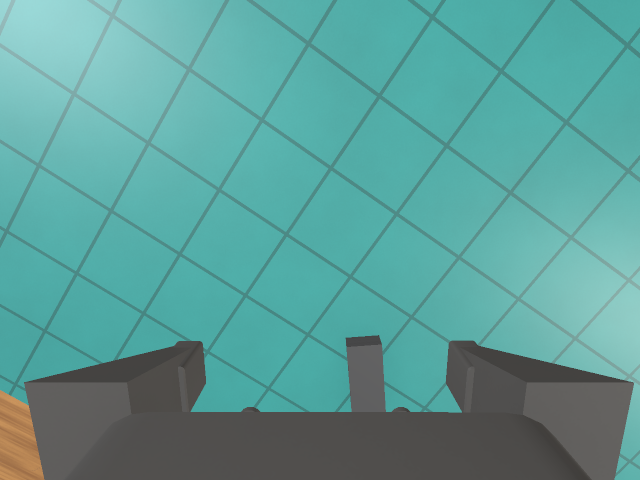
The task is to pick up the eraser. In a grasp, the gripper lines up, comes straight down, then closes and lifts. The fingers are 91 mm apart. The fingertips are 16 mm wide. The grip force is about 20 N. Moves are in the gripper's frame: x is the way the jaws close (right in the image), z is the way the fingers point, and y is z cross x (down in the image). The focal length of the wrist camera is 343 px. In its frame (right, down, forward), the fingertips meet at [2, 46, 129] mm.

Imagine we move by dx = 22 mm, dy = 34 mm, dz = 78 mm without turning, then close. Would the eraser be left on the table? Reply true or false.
false

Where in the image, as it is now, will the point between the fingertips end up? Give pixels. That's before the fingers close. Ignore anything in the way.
[360, 341]

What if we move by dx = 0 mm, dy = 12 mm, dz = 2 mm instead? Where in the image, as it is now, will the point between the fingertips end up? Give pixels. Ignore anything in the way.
[325, 388]

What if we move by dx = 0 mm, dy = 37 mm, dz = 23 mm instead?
[325, 406]

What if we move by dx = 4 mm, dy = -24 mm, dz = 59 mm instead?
[331, 259]

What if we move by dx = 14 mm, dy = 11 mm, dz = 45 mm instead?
[351, 333]

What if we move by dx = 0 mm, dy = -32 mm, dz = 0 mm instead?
[324, 282]

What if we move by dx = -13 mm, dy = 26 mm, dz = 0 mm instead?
[292, 423]
